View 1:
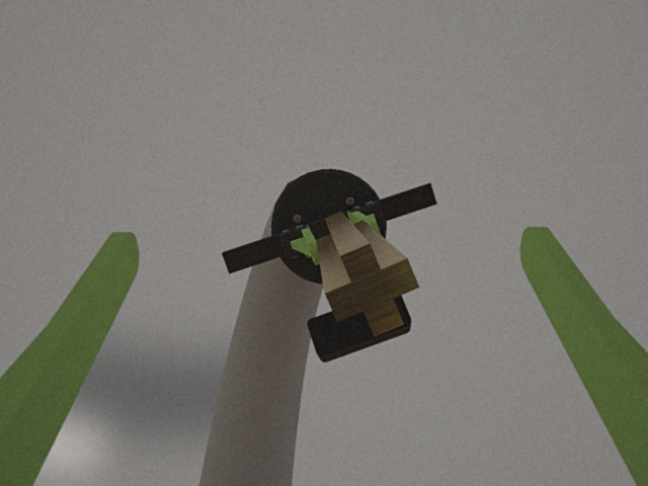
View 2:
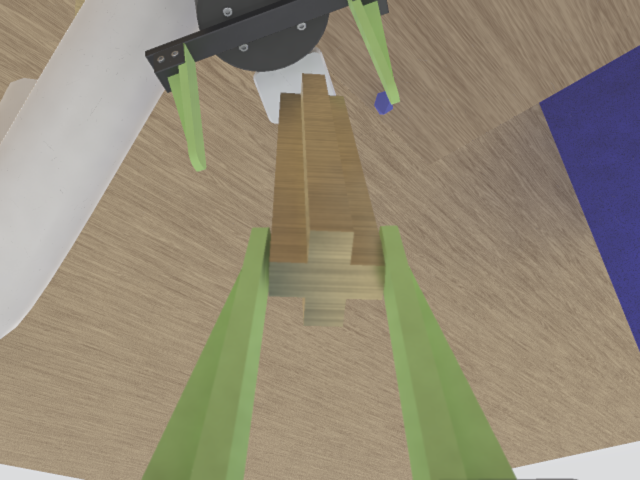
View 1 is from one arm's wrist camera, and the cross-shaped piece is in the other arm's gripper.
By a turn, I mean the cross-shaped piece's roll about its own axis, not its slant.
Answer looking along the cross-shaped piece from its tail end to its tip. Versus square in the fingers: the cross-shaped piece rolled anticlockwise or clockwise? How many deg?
5° clockwise

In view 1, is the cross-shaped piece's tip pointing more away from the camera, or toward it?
toward

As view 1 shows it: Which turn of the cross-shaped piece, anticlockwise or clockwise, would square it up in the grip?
clockwise

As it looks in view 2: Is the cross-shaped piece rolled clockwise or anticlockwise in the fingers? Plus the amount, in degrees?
5° clockwise
